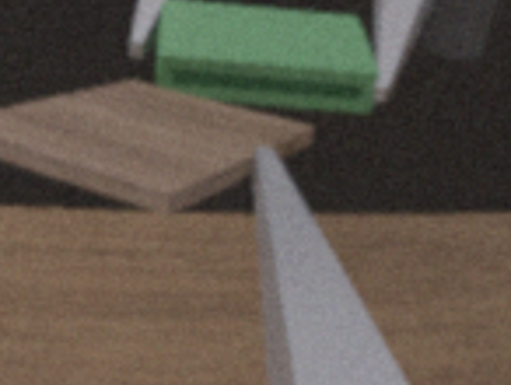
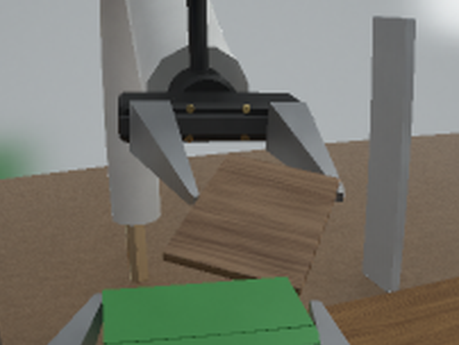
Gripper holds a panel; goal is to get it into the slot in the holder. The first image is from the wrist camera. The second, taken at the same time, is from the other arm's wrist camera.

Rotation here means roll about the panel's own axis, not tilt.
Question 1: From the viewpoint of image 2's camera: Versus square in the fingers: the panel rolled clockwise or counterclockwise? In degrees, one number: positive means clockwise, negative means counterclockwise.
-5

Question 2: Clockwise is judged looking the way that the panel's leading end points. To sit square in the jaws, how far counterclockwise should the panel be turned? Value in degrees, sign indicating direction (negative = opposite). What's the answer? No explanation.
5

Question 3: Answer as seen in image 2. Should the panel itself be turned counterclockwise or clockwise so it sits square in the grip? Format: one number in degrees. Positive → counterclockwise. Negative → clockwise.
-5

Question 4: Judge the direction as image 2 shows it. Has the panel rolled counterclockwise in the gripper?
yes
